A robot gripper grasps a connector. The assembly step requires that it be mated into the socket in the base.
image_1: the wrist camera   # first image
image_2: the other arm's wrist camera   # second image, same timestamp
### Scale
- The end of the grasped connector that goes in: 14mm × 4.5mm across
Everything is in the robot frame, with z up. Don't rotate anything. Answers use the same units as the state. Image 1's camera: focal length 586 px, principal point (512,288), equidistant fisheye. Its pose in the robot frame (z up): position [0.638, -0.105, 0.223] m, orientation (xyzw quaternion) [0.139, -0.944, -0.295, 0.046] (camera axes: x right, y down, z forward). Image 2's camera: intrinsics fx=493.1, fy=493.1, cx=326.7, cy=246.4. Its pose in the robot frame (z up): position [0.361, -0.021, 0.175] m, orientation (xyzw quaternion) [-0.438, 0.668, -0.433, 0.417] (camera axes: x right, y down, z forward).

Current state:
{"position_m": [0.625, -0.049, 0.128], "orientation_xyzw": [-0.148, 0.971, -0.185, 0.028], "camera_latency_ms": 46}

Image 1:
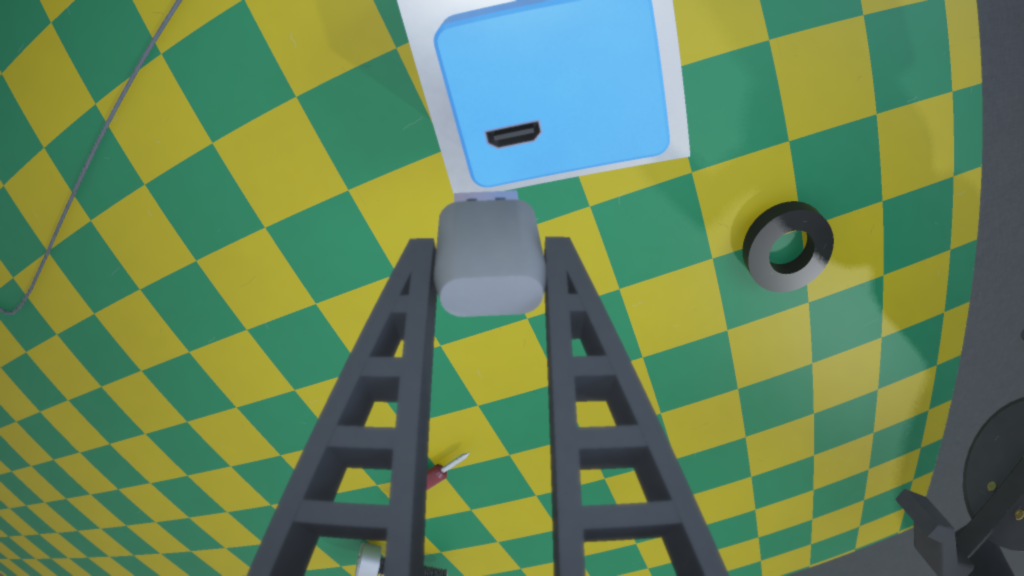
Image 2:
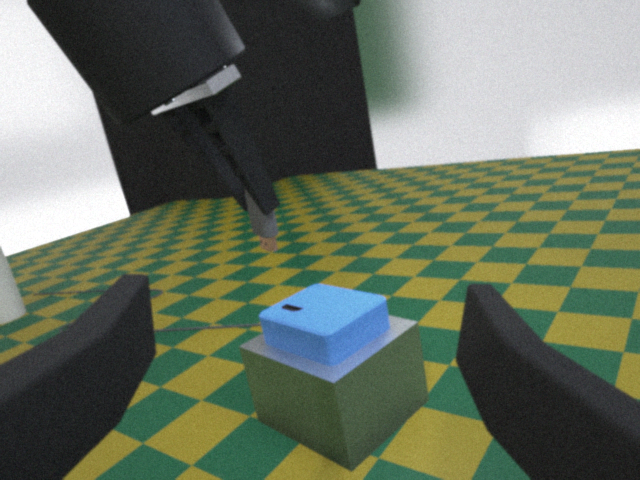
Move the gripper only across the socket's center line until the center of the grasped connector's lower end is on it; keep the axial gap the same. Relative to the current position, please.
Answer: [-0.005, -0.005, 0.000]
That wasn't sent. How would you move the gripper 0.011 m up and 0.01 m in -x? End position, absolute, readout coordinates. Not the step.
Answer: [0.615, -0.049, 0.139]
